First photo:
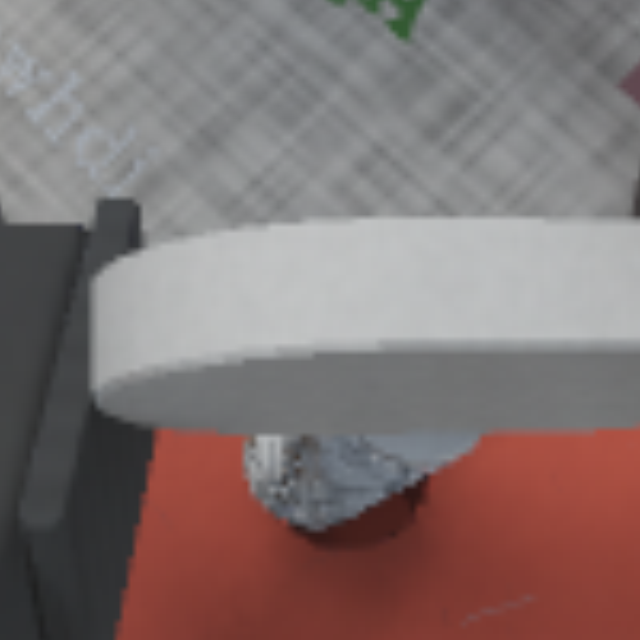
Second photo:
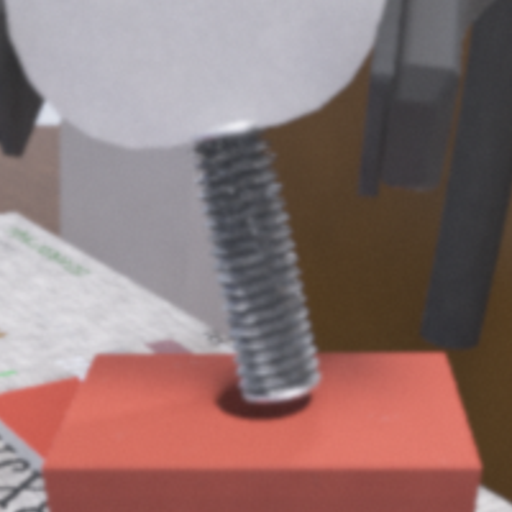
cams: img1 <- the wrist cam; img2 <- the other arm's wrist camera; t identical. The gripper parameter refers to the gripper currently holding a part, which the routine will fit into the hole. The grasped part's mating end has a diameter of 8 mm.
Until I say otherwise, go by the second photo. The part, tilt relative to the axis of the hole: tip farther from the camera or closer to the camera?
Closer

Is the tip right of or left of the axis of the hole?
Right

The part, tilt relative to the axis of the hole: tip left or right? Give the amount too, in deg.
11° right

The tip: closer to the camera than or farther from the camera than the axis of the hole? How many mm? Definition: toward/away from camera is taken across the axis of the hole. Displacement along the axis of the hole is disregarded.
0.3 mm closer
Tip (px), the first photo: [312, 455]
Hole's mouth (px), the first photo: [347, 463]
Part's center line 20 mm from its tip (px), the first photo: [394, 396]
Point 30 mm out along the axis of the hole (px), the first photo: [351, 270]
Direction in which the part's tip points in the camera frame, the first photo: [-0.27, 0.33, 0.90]
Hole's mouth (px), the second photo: [262, 398]
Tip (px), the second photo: [282, 389]
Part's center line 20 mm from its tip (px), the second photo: [236, 179]
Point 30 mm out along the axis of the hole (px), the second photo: [254, 68]
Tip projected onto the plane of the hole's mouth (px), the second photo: [282, 399]
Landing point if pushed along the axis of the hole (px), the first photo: [312, 461]
